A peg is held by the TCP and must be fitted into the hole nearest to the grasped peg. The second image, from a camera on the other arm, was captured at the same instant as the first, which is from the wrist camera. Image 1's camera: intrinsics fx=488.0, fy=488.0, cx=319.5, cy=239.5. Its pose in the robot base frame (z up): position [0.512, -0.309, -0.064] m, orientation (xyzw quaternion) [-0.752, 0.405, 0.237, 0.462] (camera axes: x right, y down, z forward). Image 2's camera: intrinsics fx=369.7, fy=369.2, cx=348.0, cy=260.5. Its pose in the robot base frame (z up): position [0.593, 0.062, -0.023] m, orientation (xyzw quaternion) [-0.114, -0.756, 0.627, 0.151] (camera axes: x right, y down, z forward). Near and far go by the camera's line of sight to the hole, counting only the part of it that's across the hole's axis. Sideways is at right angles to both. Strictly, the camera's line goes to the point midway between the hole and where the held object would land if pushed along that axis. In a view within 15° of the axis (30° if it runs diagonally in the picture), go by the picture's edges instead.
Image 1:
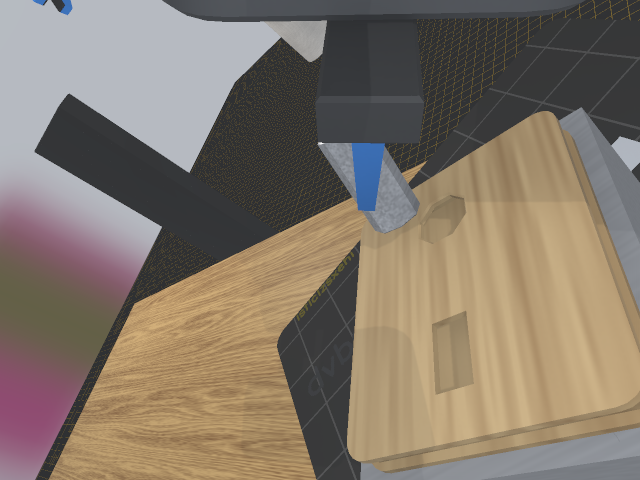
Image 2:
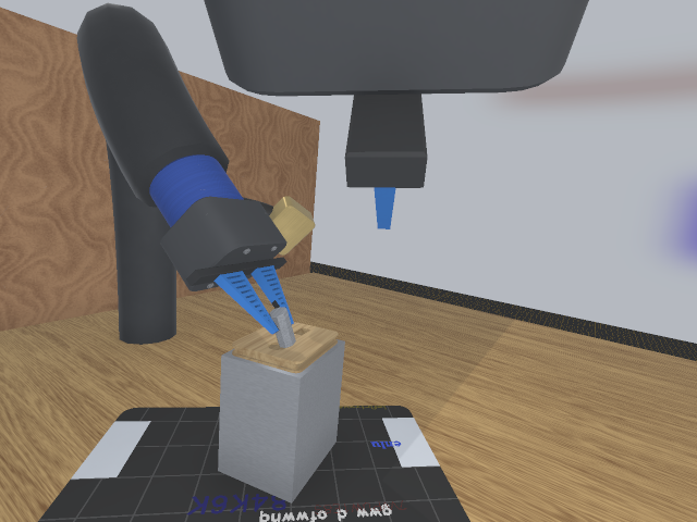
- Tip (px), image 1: (398, 218)
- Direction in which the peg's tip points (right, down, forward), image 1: [0.56, 0.77, 0.31]
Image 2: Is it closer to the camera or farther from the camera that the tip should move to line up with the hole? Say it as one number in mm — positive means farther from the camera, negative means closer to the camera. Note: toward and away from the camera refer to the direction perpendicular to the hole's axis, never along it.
6.4
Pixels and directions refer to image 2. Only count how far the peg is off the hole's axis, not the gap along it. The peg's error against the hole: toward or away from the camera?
Toward
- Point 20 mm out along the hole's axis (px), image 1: (388, 172)
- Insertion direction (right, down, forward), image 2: [-0.09, 0.98, 0.17]
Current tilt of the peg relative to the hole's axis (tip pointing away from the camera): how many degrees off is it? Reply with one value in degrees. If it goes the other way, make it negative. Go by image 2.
12
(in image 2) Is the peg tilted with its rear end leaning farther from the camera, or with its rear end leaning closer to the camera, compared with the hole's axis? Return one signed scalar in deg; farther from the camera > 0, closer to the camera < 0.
-12
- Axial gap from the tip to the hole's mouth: 5.4 mm
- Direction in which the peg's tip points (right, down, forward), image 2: [0.17, 0.90, 0.40]
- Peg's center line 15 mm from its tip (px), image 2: (282, 326)
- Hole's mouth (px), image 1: (440, 217)
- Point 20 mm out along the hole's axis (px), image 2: (279, 321)
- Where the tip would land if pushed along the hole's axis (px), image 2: (287, 349)
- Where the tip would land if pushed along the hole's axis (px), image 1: (411, 228)
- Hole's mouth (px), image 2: (277, 346)
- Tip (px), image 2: (287, 342)
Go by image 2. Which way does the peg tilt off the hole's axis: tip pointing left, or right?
Right
